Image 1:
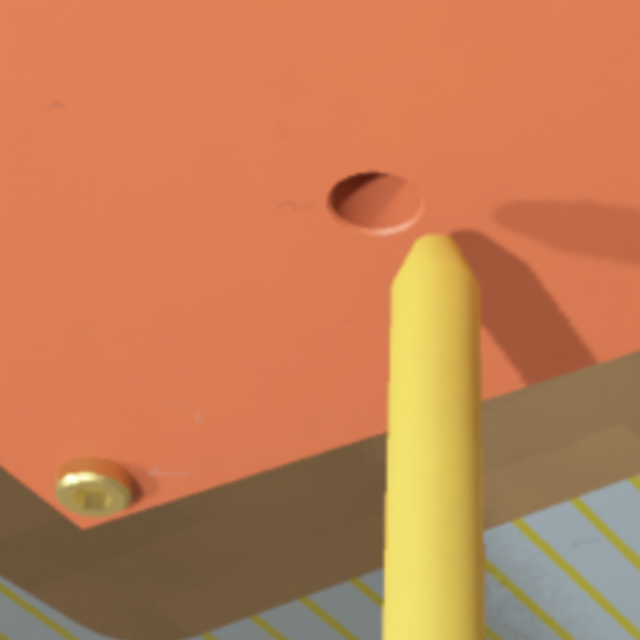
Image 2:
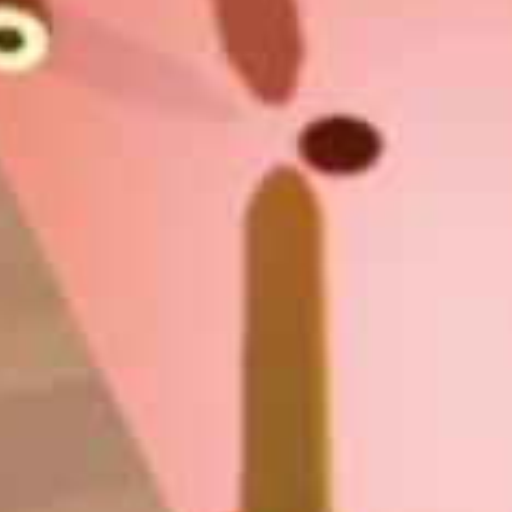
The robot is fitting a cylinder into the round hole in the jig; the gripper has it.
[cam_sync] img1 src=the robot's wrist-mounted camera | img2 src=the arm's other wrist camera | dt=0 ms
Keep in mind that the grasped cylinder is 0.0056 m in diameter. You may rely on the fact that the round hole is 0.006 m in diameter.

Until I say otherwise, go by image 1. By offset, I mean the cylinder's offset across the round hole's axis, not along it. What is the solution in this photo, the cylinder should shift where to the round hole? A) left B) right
A
